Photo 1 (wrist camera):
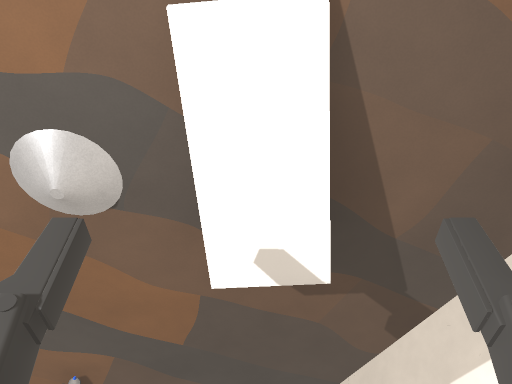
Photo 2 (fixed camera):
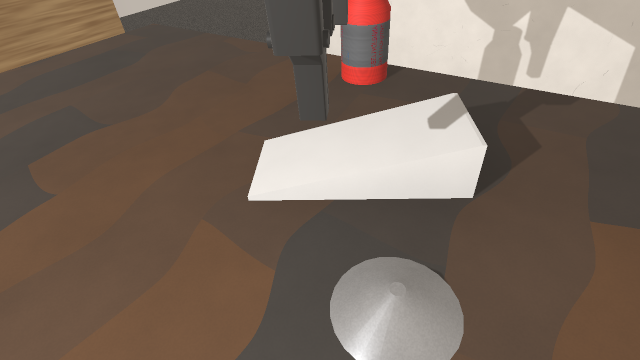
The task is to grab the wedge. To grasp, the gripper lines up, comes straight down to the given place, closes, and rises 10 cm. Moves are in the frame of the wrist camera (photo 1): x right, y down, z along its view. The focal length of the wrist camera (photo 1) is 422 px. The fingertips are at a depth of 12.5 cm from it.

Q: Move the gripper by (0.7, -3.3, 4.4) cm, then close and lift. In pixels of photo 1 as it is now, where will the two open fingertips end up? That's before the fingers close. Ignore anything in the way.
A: (148, 137) and (407, 137)

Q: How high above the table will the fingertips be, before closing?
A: 1.1 cm

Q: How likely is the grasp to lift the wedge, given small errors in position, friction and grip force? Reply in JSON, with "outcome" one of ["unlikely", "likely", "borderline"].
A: {"outcome": "likely"}
